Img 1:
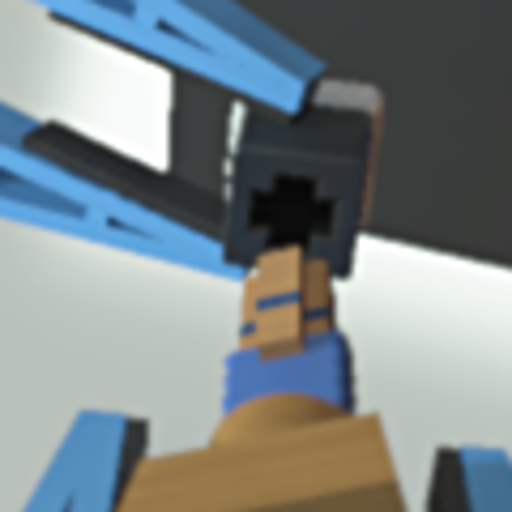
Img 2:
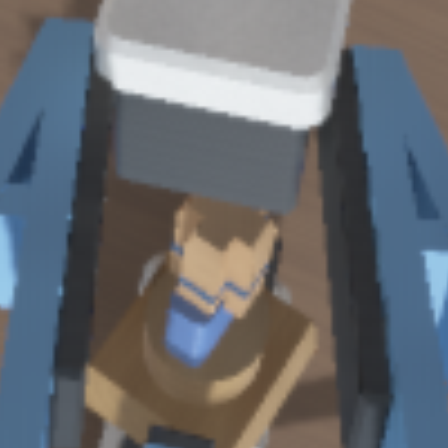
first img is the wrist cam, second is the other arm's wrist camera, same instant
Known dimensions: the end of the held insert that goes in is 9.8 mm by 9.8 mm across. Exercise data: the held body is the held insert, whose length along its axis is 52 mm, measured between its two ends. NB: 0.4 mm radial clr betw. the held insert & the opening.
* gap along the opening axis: 19.9 mm
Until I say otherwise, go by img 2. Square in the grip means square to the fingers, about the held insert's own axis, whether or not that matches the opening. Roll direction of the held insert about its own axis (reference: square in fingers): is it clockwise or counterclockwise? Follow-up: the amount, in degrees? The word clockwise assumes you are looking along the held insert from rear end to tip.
21° counterclockwise
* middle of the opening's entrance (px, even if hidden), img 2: (221, 118)
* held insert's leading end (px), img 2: (229, 213)
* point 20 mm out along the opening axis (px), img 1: (280, 291)
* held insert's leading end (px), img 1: (290, 280)
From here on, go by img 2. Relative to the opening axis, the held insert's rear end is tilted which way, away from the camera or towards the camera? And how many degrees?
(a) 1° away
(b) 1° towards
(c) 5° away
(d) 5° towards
c
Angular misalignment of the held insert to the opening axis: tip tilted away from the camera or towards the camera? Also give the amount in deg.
5° towards
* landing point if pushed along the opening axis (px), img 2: (238, 114)
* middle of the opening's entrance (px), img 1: (293, 216)
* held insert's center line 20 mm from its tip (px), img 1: (289, 384)
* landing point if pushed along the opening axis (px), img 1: (301, 206)
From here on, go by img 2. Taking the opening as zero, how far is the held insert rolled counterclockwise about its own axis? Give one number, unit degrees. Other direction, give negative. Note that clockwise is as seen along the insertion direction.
21
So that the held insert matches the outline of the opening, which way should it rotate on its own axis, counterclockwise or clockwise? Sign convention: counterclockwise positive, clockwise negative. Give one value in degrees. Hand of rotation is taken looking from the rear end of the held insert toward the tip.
-21
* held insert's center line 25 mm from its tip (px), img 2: (211, 297)
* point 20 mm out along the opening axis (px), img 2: (213, 218)
